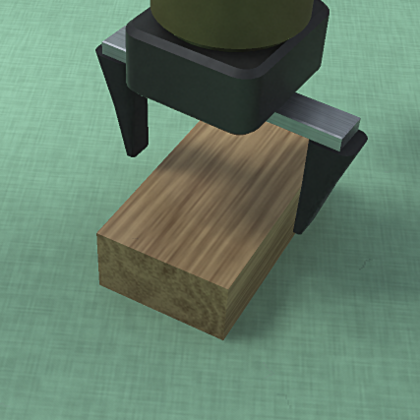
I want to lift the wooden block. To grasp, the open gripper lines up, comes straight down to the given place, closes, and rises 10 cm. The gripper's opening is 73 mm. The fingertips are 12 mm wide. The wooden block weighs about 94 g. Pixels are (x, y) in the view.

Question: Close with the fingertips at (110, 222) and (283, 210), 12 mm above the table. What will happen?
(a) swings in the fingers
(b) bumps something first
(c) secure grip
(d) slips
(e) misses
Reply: b
